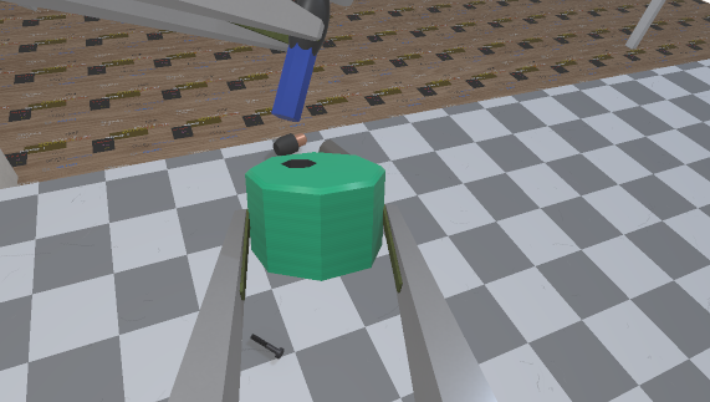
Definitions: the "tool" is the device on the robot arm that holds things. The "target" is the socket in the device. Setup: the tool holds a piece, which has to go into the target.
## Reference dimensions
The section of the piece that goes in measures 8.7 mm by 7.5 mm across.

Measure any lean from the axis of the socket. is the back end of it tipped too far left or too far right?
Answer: right
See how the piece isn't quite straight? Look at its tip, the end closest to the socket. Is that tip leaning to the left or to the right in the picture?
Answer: Left
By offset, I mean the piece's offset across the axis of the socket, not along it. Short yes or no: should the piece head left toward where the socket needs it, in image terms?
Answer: No
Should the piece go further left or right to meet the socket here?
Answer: right
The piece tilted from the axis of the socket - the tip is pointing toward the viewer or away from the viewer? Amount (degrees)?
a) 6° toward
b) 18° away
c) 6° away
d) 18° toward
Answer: d
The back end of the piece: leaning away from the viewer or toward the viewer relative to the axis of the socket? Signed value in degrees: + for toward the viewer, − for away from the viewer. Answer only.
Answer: -18
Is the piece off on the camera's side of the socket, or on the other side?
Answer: the other side
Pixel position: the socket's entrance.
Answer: (298, 163)
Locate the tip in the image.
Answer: (285, 118)
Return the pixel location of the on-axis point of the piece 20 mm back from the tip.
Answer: (302, 52)
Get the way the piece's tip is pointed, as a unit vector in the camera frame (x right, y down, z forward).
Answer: [-0.25, 0.97, 0.03]
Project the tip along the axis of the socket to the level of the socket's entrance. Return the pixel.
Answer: (287, 152)
